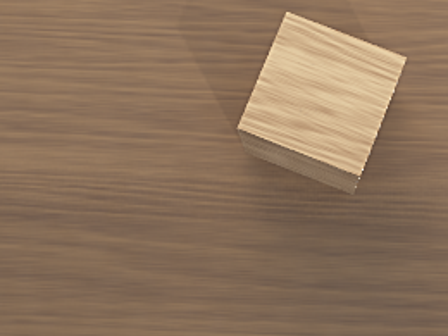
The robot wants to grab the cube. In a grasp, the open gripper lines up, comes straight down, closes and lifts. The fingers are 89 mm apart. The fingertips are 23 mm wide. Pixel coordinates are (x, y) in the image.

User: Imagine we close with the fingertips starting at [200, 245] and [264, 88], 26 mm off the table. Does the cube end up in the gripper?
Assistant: No
